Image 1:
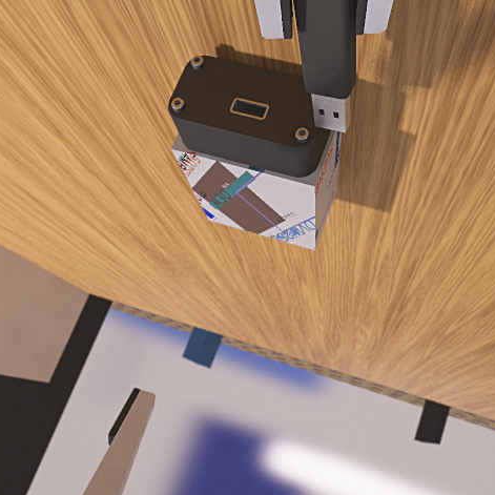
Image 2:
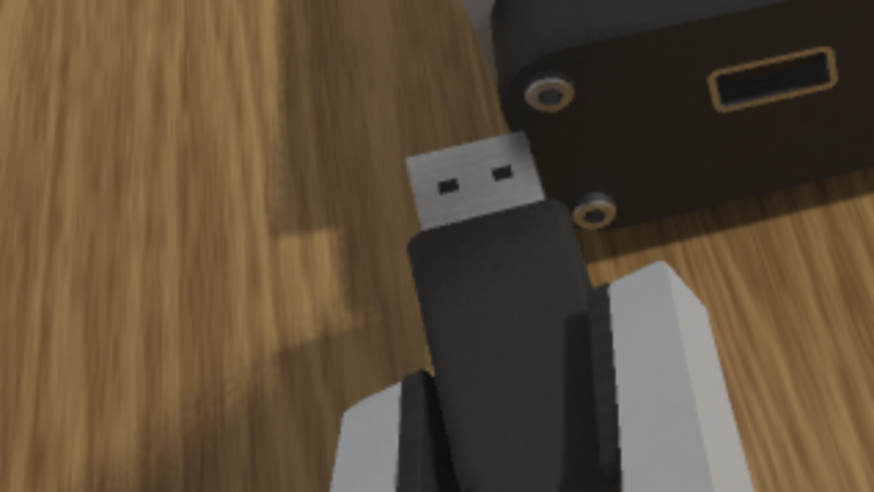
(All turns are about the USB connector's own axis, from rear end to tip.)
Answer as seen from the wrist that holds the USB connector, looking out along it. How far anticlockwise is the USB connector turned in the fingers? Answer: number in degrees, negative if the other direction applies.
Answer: -24

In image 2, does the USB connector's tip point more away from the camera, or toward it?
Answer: Away

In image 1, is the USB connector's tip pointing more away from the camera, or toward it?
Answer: Away

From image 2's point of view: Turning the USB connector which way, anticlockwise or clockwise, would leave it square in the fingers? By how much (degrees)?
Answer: 24° anticlockwise
